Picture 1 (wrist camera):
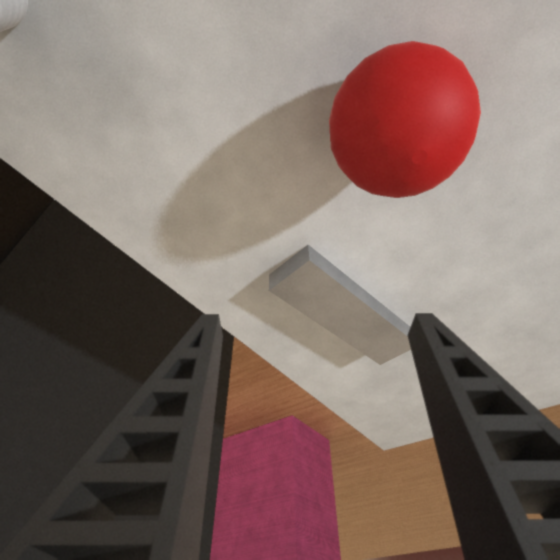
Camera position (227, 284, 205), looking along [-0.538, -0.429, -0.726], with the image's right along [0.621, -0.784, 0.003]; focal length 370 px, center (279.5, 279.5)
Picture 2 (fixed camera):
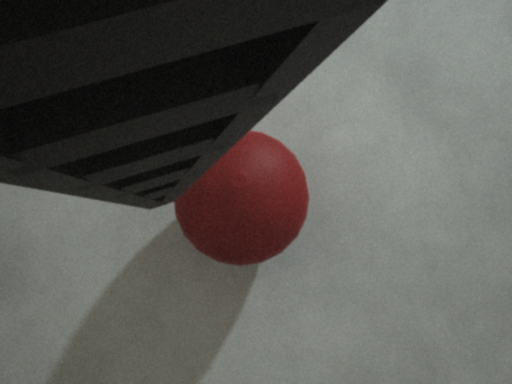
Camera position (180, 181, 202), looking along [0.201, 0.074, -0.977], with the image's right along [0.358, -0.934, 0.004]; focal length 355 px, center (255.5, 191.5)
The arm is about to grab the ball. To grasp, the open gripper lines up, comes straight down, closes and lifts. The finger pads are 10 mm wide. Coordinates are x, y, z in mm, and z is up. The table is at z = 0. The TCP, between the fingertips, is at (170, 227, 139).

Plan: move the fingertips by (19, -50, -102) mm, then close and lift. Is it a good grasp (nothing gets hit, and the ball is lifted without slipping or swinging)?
No.

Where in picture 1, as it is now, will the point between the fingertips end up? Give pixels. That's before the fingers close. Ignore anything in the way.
(398, 189)

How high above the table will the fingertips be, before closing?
36 mm

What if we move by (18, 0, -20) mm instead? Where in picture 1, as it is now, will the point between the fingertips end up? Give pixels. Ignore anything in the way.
(352, 240)

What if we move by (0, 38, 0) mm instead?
(197, 261)
